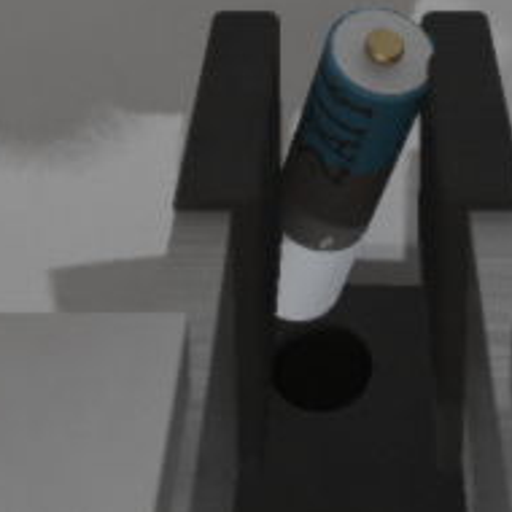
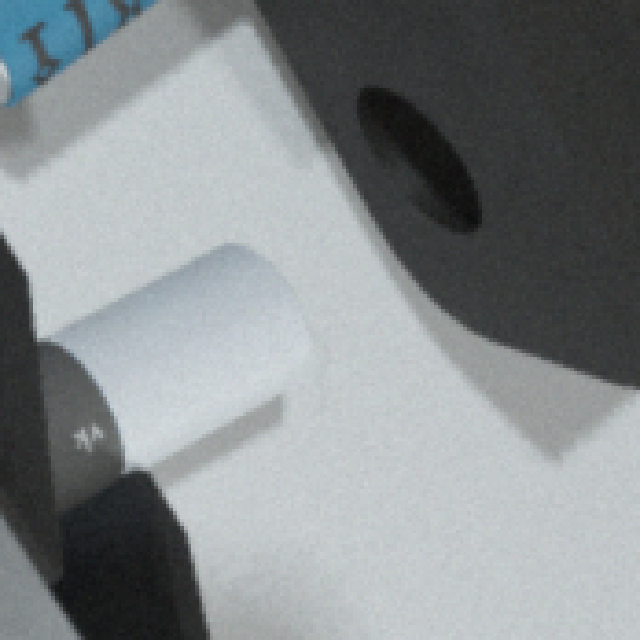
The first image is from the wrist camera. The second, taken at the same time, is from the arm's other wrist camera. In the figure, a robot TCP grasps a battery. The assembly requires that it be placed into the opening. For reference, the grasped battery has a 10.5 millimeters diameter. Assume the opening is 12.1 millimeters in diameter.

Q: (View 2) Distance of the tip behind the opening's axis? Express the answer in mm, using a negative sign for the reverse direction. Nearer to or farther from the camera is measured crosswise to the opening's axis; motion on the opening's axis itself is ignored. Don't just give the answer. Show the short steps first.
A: View 2: tip at (263, 311), opening at (418, 160)
View 1: tip at (294, 278), opening at (320, 366)
Let g be the gap along the axis, d the offset away from view 2's camera, and s the offset downward in view 2
s ≈ 1.7 mm
In view 2 it looks 14.2 mm out along the axis: 0.93 g + 0.38 d = 14.2
In view 1 it looks 9.5 mm out along the axis: 0.55 g + 0.78 d - 0.31 s = 9.5
Solving: g = 14.1 mm, d = 2.9 mm
Answer: 2.9

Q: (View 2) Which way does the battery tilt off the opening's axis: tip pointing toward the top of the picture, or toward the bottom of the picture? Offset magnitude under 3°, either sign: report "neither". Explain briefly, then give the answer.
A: Tip at (263, 311)
10 mm back along its center line: (145, 375)
If it were straight, that would be at (148, 400)
The difference has a component of 21.5 px toward the top of the picture
At about 15.37 px/mm, that's 21.5 / 15.37 = 1.4 mm
Its tail end leans asin(1.4 / 10) = 8° that way, so its tip points toward the bottom of the picture
Answer: down

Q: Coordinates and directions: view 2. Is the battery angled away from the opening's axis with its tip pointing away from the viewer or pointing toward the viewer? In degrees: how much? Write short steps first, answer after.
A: If it were straight, the battery would be seen about 73° from end-on
It's seen about 61° from end-on
Its tail end leans 73 - 61 = 12° toward the viewer, so its tip points away from the viewer
Answer: 12° away
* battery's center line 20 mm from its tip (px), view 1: (330, 186)
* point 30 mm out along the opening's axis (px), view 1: (317, 203)
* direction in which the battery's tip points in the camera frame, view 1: [-0.21, 0.62, 0.75]
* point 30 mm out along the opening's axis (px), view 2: (70, 426)
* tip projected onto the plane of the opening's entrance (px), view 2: (420, 191)
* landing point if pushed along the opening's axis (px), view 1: (297, 350)
